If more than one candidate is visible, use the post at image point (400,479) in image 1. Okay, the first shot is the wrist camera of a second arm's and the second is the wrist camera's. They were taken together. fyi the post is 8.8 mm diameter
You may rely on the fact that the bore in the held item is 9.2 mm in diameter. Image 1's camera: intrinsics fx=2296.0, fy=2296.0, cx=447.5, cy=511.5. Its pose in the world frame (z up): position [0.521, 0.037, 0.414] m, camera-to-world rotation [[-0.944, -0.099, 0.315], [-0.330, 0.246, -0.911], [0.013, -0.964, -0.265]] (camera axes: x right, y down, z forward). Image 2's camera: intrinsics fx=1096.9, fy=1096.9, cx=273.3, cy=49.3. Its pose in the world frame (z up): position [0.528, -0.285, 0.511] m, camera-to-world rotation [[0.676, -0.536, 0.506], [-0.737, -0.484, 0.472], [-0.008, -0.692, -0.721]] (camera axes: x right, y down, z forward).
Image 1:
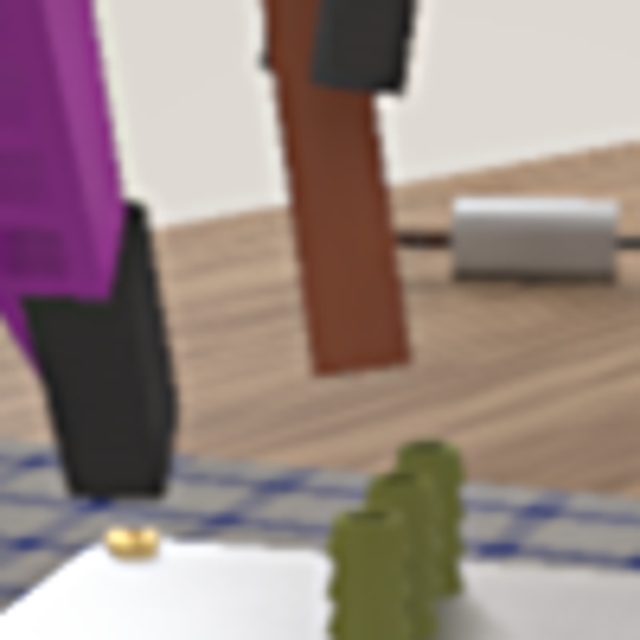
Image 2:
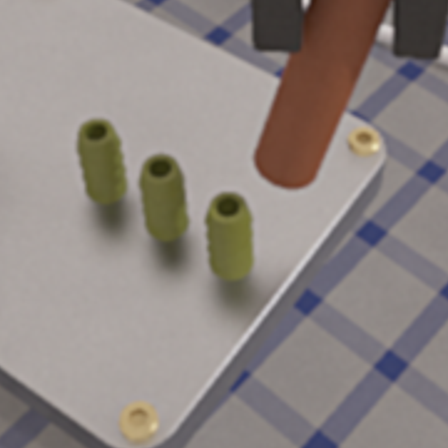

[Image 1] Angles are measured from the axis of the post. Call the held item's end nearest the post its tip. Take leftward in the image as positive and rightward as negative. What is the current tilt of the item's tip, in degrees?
-8°
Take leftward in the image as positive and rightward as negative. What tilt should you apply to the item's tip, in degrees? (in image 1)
8°
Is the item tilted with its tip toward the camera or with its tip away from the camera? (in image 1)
It's tilted 13° with its tip toward the camera.
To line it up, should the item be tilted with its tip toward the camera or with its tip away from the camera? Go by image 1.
Tilt it 13° with its tip away from the camera.
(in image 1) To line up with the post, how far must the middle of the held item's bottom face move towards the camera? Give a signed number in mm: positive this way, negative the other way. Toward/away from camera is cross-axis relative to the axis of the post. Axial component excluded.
23
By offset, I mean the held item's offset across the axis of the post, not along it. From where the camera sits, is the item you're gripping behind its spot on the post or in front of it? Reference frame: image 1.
Behind
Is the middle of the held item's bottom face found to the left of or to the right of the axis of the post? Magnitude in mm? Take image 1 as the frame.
Left, 4 mm
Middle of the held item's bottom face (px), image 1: (362, 372)
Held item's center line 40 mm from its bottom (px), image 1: (315, 26)
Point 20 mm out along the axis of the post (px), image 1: (401, 294)
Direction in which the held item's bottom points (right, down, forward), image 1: [0.13, 0.99, 0.05]
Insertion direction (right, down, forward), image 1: [-0.01, 0.96, 0.26]
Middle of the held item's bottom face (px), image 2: (285, 164)
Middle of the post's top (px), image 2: (160, 168)
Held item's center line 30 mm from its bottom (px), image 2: (333, 41)
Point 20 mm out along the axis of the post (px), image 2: (150, 95)
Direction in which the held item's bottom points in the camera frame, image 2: [-0.24, 0.71, 0.66]
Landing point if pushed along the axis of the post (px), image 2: (285, 187)
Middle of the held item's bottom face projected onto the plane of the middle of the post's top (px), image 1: (362, 429)
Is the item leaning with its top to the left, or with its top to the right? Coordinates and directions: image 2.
Top to the right
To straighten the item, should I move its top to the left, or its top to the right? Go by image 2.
Top to the left
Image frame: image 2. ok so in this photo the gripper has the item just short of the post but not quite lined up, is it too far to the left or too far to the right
too far to the right
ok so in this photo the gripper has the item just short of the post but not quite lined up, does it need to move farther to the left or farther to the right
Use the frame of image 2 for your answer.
farther to the left
